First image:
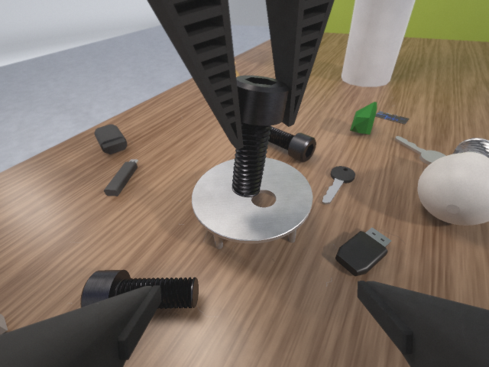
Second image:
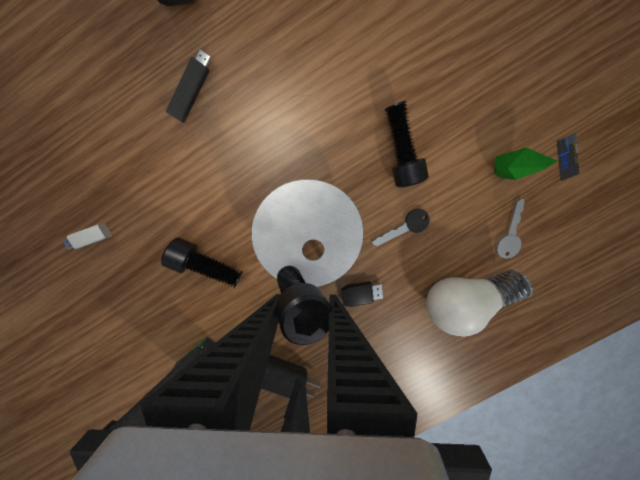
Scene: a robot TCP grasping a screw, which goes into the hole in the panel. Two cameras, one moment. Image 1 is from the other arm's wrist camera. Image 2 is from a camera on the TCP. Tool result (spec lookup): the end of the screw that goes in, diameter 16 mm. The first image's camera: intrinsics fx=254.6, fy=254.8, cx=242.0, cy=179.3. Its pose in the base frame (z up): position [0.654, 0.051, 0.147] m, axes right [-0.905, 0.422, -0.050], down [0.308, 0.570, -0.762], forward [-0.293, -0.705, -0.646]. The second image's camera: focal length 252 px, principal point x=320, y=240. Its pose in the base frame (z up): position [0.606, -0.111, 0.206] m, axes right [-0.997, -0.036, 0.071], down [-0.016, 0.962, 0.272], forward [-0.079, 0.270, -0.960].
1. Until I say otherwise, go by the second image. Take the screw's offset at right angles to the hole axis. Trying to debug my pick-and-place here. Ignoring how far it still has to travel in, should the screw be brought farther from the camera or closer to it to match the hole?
Closer
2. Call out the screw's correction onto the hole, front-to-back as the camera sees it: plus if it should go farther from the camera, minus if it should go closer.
-10.2 mm
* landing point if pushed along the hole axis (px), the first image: x=247, y=218
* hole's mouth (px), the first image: x=263, y=198
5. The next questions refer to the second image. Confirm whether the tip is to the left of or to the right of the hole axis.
left
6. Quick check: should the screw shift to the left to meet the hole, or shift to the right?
It should shift to the right.
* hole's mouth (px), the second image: x=313, y=250
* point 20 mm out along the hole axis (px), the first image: x=263, y=174
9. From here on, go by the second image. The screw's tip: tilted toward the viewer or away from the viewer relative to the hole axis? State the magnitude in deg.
away, 3°
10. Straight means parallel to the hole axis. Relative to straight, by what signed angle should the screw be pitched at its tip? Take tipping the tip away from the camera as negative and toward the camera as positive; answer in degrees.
+3°
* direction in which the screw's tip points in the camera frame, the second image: [-0.27, -0.22, 0.94]
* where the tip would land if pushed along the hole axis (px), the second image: x=290, y=263
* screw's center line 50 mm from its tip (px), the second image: x=304, y=314
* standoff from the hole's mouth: 23.7 mm
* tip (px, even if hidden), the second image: x=288, y=276
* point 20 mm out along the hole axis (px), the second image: x=314, y=259
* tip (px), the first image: x=245, y=189
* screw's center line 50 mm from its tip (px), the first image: x=258, y=97
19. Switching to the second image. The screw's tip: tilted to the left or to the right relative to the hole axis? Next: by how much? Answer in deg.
left, 11°
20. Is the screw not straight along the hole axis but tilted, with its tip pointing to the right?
no
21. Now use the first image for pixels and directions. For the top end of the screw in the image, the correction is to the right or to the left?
left
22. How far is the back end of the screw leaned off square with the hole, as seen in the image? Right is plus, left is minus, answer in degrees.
9°
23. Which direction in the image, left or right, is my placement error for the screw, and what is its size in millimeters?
Left, 10.5 mm
